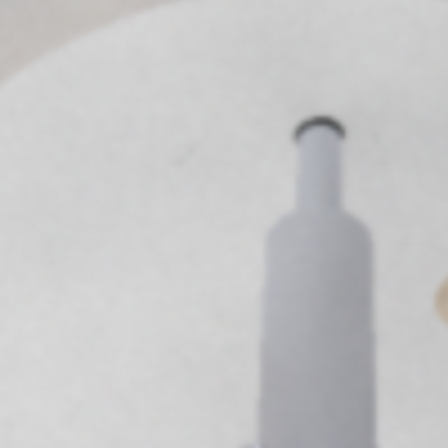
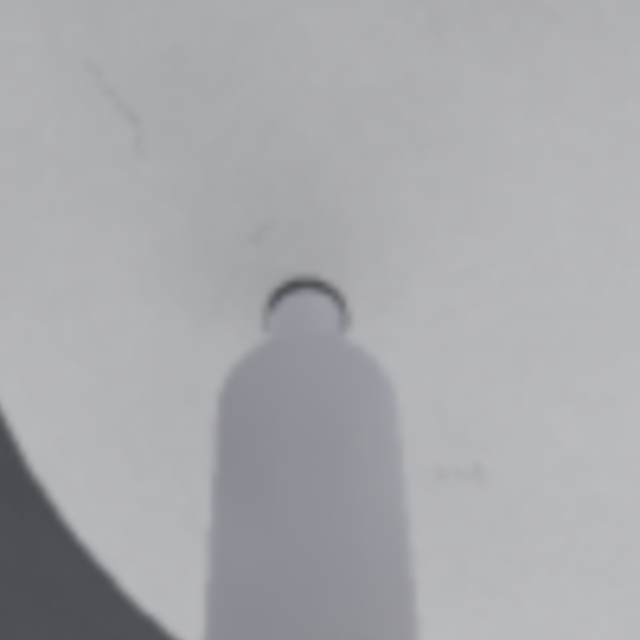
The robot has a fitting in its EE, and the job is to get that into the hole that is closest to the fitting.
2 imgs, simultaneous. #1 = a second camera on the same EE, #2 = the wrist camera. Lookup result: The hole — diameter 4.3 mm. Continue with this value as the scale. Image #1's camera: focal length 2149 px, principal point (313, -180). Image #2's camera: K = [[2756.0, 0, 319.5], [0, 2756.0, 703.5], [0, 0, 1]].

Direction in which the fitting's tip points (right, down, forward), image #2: [-0.01, -0.48, 0.88]
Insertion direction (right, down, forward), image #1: [-0.12, -0.58, 0.81]
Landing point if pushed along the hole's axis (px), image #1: (318, 135)
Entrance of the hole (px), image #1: (319, 135)
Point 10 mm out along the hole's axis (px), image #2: (298, 368)
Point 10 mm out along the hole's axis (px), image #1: (334, 222)
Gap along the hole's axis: 0.8 mm
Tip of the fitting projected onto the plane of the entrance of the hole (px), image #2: (306, 319)
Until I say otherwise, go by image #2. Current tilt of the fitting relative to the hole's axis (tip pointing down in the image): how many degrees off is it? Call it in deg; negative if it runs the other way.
-7
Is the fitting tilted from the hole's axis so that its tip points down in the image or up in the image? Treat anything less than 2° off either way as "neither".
Up
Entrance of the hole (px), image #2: (306, 319)
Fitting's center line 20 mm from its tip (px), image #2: (308, 485)
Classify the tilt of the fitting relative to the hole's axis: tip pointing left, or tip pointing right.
Left
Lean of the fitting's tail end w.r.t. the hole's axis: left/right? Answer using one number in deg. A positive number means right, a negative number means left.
2
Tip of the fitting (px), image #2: (306, 323)
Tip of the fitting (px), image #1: (320, 142)
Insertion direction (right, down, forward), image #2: [0.03, -0.36, 0.93]
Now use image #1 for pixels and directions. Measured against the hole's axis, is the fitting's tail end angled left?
Yes
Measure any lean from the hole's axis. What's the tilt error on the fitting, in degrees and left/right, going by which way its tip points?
7° right
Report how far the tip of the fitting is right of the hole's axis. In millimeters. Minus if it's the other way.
0.0
